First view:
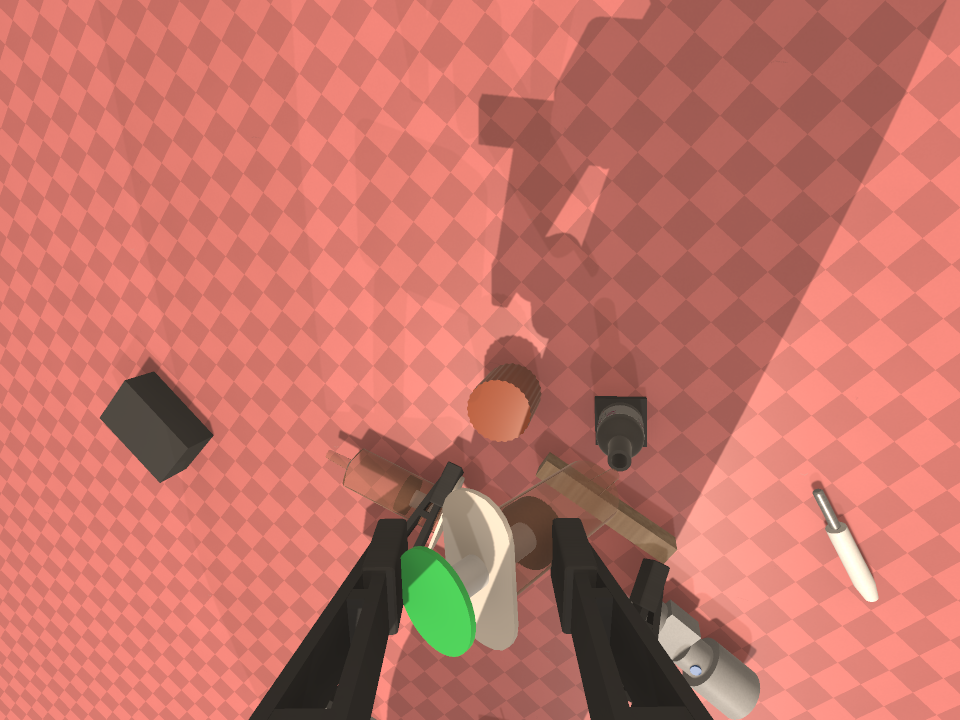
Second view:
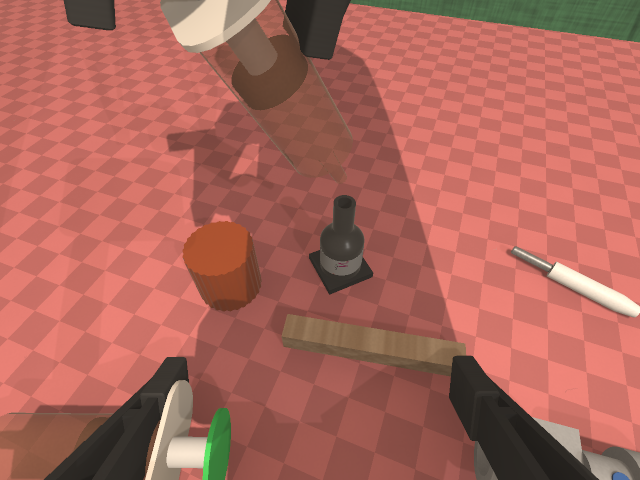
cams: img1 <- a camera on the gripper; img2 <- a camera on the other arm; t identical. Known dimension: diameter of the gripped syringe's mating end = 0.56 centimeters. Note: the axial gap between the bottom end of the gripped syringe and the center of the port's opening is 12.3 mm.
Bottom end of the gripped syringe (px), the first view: (613, 474)
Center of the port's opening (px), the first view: (619, 460)
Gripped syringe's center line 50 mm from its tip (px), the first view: (524, 537)
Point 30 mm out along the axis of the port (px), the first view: (618, 502)
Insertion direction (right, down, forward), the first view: [0.27, -0.24, 0.93]
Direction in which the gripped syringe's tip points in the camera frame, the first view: [0.68, -0.19, 0.71]
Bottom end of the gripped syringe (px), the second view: (341, 178)
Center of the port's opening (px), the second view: (344, 202)
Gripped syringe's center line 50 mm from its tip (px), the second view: (262, 62)
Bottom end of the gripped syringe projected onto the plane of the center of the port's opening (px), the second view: (339, 203)
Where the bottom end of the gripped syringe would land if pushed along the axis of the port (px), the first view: (614, 459)
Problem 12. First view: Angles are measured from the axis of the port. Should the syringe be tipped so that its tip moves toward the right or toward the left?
Its tip should move toward the left.
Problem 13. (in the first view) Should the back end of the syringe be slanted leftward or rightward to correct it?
It should be slanted rightward.
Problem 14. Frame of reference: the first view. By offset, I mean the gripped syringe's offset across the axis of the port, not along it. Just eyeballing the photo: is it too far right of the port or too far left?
It's too far left.
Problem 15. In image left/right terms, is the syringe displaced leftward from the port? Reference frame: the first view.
Yes
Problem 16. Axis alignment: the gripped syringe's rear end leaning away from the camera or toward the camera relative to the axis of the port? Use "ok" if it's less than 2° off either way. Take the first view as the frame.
ok
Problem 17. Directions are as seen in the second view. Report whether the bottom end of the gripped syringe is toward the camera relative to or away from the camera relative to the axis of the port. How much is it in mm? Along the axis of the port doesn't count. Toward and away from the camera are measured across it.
Toward, 0.4 mm
